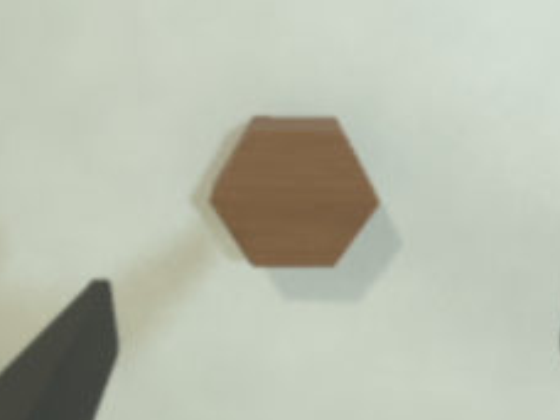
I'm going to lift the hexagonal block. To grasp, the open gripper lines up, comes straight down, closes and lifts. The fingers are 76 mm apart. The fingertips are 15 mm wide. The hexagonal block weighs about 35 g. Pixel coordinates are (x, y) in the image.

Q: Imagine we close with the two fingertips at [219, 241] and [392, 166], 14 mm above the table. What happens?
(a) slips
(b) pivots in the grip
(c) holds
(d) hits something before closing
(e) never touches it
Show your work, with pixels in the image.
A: Way in: clear.
The fingers overlap it by 6 mm from their tips.
Width at the pads: 58 mm
Once gripped, the pads press on it head-on.
Weight: about 35 g
Center of mass: [293, 192], 5 mm horizontally from the middle of where it's gripped
The pads can hold that.
Answer: c
